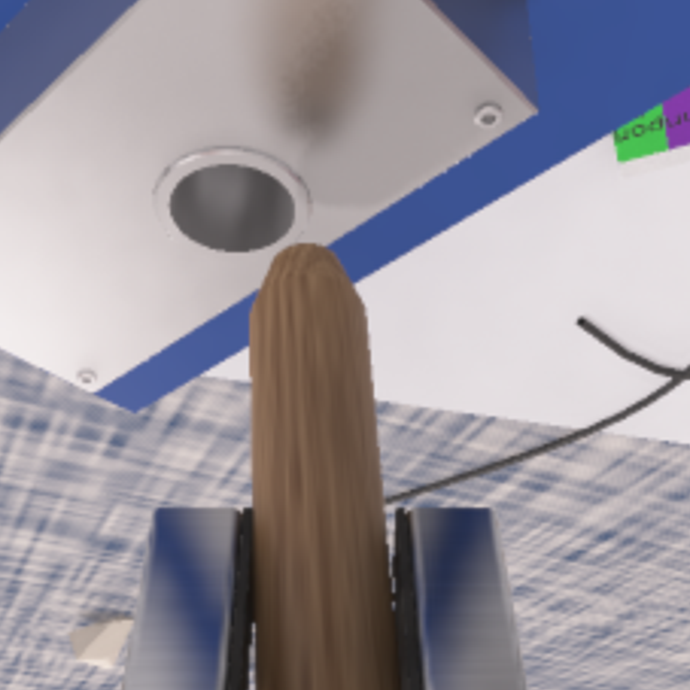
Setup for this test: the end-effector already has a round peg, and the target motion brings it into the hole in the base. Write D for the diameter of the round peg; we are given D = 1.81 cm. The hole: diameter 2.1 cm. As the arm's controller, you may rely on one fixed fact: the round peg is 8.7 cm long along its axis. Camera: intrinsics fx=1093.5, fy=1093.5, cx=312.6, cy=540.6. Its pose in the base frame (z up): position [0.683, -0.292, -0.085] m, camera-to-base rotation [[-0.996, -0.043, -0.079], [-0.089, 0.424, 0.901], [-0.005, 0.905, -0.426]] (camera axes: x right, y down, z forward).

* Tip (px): (305, 269)
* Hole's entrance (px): (232, 210)
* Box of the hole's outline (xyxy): [169, 164, 294, 252]
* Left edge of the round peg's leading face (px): (270, 269)
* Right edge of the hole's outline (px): (295, 213)
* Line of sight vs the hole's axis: 48°
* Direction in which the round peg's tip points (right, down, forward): [-0.04, -0.84, 0.53]
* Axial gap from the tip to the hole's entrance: 14.3 mm
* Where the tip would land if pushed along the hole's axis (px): (306, 200)
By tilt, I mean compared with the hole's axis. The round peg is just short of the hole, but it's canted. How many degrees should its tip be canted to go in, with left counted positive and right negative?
-2°
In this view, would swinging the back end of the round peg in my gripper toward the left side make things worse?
No
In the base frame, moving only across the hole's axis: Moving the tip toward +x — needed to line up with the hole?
Yes
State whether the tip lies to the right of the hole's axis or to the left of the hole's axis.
Right
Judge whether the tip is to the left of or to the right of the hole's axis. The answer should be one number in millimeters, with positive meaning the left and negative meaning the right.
-12.1
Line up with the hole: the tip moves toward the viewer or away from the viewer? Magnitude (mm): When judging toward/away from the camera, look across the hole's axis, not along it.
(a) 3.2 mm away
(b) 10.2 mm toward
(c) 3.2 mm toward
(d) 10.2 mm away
a
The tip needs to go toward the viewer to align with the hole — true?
No
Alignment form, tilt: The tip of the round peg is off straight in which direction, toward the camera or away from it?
The tip is off straight by 7° away from the camera.
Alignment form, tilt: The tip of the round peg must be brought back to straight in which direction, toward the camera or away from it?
The tip must be brought back 7° toward the camera.
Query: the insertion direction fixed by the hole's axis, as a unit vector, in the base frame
[0.00, 0.00, -1.00]
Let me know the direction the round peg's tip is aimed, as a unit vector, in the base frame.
[0.04, 0.13, -0.99]
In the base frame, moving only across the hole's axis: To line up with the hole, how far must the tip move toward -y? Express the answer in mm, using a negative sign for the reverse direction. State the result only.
-3.6
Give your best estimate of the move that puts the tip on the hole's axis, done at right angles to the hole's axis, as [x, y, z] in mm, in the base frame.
[12.0, 3.6, 0.0]
